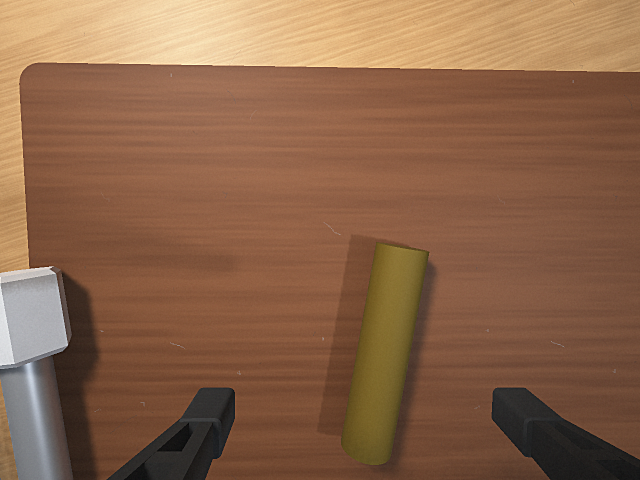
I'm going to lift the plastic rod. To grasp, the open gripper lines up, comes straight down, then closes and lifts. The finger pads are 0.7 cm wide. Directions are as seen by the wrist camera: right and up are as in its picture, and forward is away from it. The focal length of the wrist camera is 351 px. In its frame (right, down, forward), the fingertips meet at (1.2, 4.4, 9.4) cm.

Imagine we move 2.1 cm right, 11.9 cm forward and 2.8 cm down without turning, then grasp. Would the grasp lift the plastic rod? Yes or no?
Yes

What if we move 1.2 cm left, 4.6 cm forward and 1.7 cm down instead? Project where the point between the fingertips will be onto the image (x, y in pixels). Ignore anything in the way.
(320, 392)

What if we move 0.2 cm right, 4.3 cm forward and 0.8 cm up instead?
(356, 332)

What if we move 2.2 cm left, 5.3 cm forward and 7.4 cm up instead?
(296, 168)
